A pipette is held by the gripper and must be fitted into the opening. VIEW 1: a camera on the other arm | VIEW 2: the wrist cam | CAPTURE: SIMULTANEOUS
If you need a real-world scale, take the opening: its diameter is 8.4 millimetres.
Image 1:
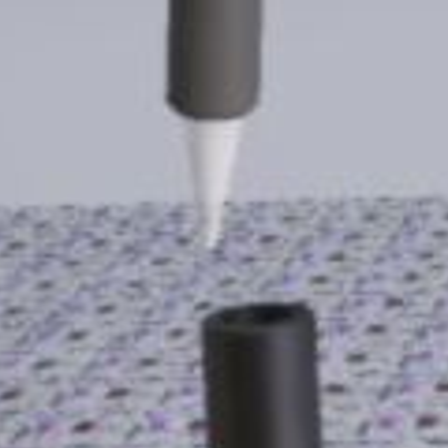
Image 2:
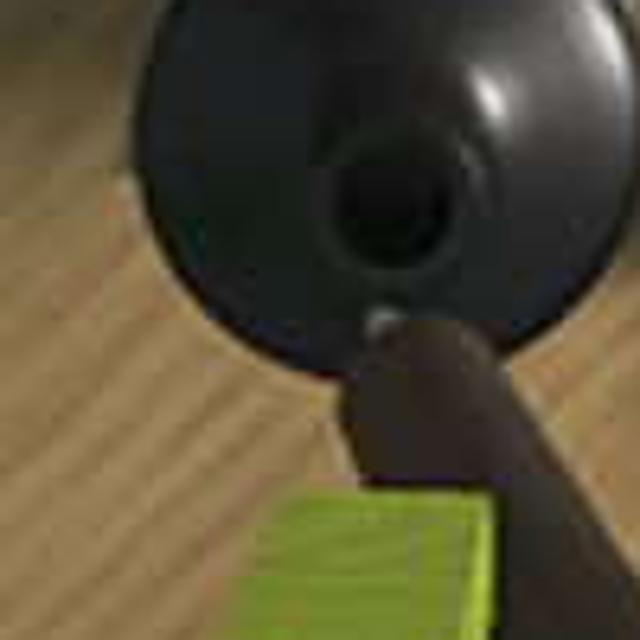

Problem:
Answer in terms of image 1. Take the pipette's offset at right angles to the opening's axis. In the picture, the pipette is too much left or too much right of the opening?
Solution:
Too much left
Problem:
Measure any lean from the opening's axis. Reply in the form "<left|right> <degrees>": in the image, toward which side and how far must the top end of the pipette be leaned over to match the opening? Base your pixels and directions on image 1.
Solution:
left 5
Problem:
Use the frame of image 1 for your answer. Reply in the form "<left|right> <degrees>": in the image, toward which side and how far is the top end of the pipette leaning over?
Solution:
right 5
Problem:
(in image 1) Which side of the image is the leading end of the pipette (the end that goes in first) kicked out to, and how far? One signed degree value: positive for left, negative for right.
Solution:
5°
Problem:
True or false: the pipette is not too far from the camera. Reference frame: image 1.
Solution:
True
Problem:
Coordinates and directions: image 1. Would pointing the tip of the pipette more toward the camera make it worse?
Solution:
No
